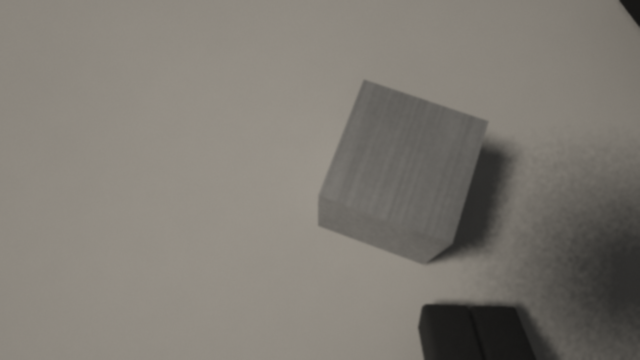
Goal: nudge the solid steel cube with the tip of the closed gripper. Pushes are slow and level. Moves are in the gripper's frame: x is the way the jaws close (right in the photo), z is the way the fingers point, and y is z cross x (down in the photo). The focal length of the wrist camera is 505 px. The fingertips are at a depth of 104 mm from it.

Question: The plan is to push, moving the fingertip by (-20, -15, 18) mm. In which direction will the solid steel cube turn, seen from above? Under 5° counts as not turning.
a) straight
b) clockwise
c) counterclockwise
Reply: b
